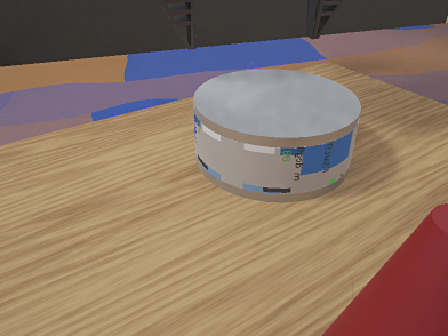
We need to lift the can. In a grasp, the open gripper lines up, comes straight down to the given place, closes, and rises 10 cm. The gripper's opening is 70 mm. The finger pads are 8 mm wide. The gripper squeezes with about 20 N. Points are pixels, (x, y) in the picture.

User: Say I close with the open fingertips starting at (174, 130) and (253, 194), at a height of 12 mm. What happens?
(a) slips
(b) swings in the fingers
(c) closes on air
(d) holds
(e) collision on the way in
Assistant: a
